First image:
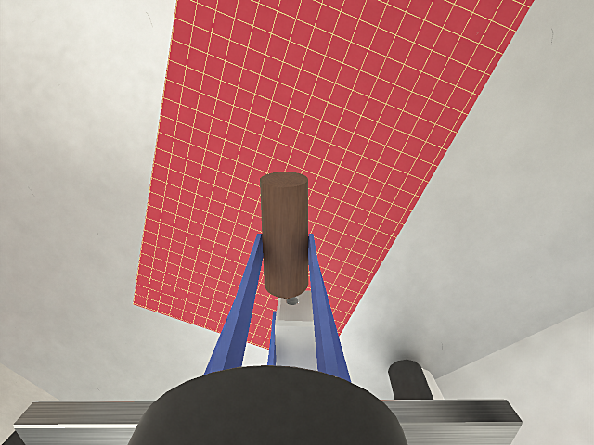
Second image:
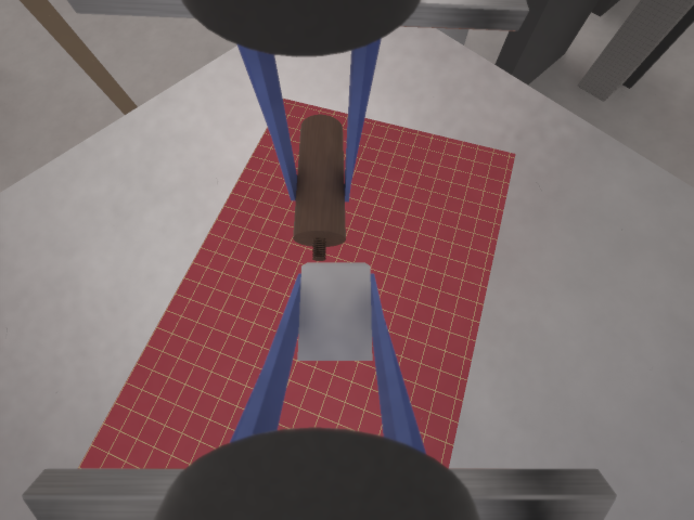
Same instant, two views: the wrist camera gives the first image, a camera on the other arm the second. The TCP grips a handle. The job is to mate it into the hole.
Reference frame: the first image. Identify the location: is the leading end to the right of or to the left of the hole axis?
left

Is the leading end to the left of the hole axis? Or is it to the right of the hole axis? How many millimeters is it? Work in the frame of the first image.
4.1 mm left

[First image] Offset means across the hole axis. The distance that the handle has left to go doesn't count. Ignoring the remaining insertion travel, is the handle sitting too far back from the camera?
No.

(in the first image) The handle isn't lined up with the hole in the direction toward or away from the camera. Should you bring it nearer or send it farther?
Farther

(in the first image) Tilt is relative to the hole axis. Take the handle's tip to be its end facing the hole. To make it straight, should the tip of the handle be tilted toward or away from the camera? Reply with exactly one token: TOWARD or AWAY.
TOWARD

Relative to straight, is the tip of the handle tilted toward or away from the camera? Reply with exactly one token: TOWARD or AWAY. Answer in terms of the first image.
AWAY
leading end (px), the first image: (286,295)
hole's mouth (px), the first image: (292,299)
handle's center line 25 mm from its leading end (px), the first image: (286,266)
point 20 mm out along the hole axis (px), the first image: (292,277)
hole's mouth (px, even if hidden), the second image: (326,272)
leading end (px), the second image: (319,259)
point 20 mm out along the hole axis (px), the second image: (326,239)
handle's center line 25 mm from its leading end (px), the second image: (320,217)
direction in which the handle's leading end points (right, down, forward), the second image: [0.00, 0.97, -0.25]
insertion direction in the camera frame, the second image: [0.00, 0.96, -0.29]
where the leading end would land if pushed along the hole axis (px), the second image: (318,271)
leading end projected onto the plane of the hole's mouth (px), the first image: (286,302)

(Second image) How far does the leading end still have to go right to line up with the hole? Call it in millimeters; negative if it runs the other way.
4.1

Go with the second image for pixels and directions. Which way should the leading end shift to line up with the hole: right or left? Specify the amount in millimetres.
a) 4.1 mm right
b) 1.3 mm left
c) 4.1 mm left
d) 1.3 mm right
a
